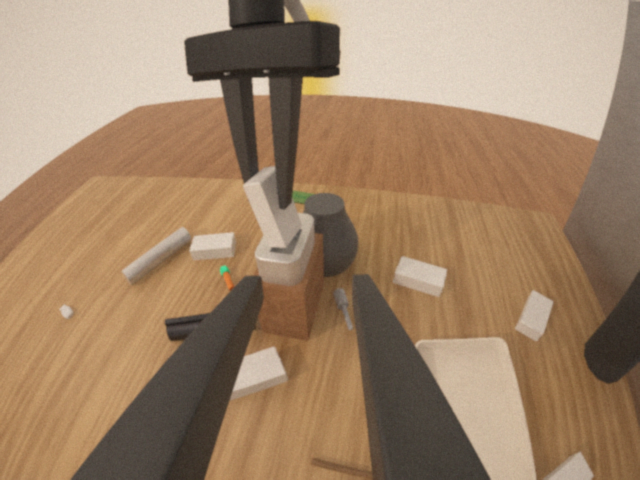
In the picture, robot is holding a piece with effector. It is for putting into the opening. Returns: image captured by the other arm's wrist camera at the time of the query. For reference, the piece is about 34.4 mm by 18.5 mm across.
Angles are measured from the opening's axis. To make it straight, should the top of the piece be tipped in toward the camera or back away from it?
It should be tipped 9 degrees in toward the camera.

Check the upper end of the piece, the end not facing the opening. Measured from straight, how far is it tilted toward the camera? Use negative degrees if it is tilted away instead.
-9°

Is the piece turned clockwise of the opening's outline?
Yes.

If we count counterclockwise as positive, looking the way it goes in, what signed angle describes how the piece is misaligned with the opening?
-10°

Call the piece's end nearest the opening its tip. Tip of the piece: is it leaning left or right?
Right.
